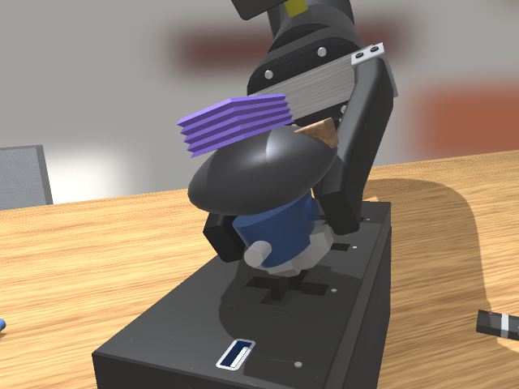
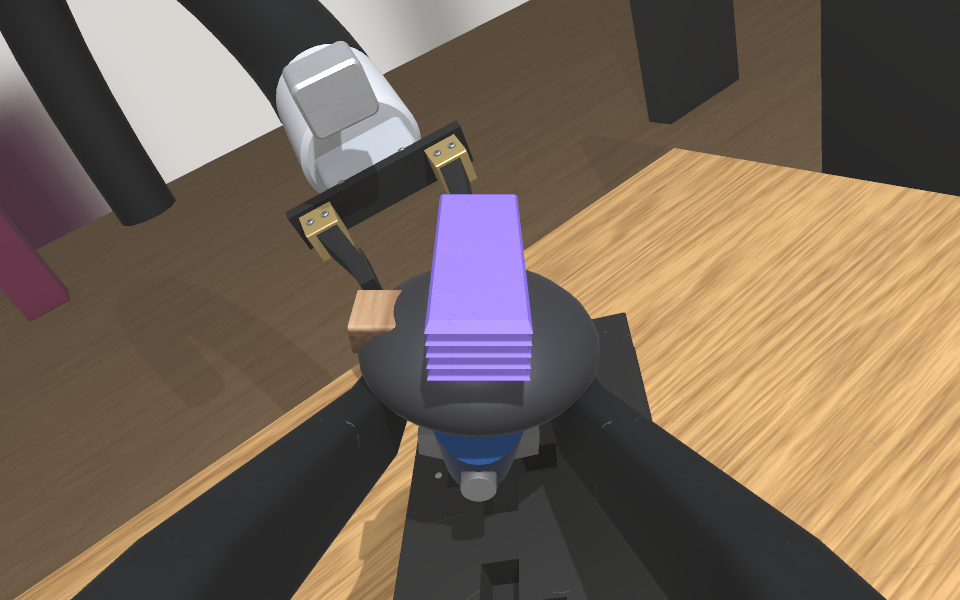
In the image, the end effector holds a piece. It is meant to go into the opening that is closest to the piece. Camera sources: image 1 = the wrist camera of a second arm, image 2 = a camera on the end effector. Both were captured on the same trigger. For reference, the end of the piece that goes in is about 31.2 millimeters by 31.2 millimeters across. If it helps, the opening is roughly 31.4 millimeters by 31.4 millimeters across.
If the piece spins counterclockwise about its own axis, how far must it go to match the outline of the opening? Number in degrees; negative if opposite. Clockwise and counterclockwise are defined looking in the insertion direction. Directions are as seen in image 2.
-3
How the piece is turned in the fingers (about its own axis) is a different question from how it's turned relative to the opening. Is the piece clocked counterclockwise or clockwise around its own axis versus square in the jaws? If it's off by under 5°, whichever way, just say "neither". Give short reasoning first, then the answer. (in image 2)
Across its leading end, its midline runs from (454, 456) to (503, 456)
Square in the fingers, that would run from (454, 456) to (503, 456)
So it's rolled about 0°
Final answer: neither
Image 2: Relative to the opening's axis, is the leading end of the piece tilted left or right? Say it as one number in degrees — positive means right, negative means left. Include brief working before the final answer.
Leading end at (478, 456)
50 mm back along its center line: (478, 305)
If it were straight, that would be at (413, 314)
The difference has a component of 62.8 px right
At about 4.36 px/mm, that's 62.8 / 4.36 = 14.4 mm
Its upper end leans asin(14.4 / 50) = 17° that way, so its leading end points left
Final answer: -17
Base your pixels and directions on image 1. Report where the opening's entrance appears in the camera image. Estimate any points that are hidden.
(286, 285)
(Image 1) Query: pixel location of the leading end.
(297, 268)
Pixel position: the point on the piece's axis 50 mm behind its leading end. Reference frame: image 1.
(252, 144)
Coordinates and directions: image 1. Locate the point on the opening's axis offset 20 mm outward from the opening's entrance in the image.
(284, 236)
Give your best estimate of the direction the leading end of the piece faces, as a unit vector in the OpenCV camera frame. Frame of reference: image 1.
[0.34, 0.93, 0.14]
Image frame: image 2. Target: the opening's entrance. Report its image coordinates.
(501, 465)
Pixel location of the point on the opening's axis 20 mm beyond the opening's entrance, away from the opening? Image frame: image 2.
(480, 416)
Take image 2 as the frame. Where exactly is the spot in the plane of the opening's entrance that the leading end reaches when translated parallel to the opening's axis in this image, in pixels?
(485, 472)
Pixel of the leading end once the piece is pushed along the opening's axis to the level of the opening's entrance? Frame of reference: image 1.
(298, 285)
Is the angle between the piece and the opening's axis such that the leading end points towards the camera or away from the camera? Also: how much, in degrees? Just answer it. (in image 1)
towards, 4°
